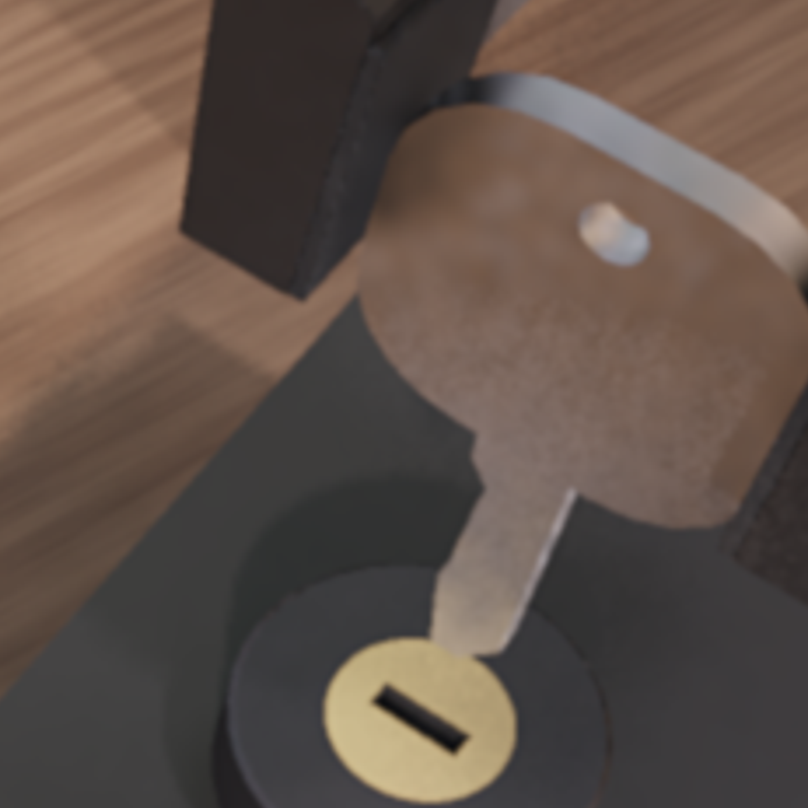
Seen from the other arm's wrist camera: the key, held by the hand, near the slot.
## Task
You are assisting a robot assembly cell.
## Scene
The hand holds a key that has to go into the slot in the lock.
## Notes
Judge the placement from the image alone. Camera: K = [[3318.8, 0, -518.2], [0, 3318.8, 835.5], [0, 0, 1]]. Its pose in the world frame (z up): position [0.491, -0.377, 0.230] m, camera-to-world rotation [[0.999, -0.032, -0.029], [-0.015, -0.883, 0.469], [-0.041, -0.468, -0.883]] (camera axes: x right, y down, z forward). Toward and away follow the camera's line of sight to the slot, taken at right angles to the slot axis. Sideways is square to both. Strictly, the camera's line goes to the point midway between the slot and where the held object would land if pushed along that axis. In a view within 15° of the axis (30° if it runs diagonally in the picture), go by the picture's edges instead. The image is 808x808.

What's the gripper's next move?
It's lined up and straight, so guide it straight in.
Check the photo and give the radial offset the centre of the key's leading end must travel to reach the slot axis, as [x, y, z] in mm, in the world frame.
[0.0, -0.1, 0.0]
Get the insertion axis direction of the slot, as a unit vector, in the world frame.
[0.00, 0.00, -1.00]
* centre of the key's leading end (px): (452, 639)
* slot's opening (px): (420, 719)
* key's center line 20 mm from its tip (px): (525, 463)
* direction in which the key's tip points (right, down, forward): [0.04, 0.47, 0.88]
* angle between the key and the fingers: 4°
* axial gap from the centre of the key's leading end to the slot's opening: 10.1 mm
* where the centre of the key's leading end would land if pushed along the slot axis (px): (419, 717)
